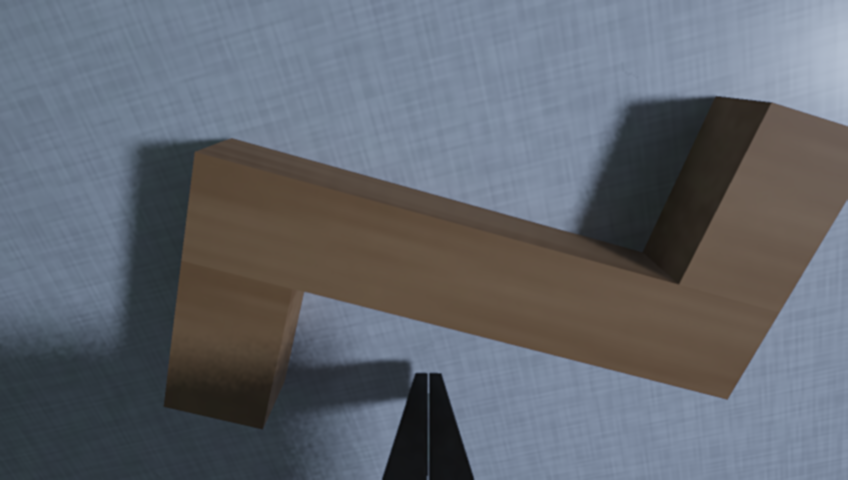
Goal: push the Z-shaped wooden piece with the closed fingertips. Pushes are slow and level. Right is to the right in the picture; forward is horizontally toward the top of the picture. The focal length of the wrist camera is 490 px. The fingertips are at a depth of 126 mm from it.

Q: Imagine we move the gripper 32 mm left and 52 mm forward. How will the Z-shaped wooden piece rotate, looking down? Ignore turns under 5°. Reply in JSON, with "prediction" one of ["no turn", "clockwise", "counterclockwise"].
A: {"prediction": "clockwise"}

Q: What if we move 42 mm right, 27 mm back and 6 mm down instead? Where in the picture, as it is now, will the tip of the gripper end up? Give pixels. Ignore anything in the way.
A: [576, 457]

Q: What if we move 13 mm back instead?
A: [428, 431]
